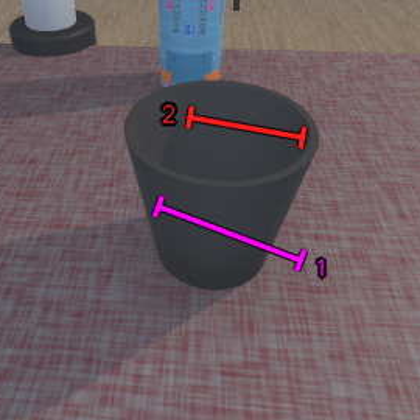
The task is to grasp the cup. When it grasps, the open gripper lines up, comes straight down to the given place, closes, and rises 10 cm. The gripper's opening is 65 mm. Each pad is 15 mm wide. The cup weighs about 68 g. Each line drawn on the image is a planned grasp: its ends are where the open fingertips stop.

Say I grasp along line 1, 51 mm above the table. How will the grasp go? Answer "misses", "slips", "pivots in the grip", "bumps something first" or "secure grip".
bumps something first
